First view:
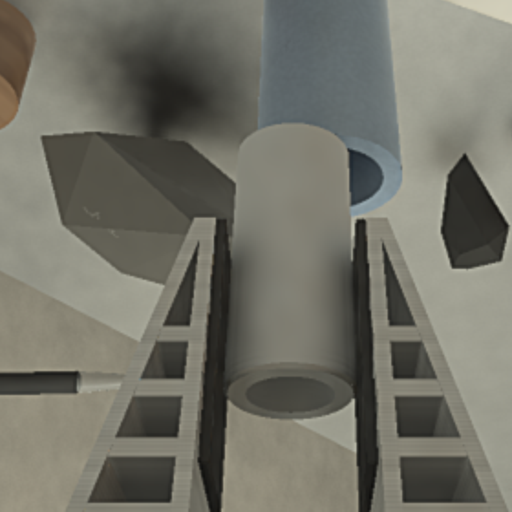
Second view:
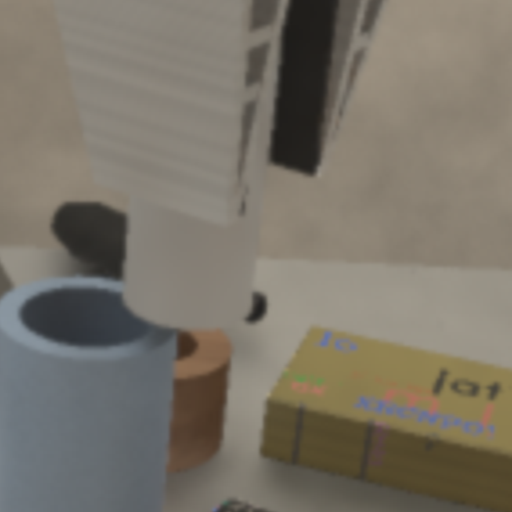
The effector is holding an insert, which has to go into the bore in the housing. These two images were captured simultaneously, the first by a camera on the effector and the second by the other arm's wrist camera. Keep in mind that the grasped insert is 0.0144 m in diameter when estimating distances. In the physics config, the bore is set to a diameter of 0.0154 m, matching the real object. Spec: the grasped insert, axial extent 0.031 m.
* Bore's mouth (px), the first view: [329, 179]
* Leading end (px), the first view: [293, 157]
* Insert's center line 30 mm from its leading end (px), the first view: [290, 384]
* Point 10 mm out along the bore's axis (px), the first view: [330, 241]
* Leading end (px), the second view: [187, 300]
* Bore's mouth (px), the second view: [87, 316]
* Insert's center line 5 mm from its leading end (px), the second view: [191, 259]
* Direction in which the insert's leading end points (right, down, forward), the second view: [-0.09, 0.84, 0.54]
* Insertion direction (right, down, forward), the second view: [-0.09, 0.84, 0.54]
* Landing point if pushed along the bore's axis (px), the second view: [185, 328]
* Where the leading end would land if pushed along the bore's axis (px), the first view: [293, 136]
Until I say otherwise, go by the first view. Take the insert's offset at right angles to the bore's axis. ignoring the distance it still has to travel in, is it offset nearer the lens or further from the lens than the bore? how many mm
nearer the lens, 10.1 mm
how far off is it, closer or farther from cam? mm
closer, 10.1 mm
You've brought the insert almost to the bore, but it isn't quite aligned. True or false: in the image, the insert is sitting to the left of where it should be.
True
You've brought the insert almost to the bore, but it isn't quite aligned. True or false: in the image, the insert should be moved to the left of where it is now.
False
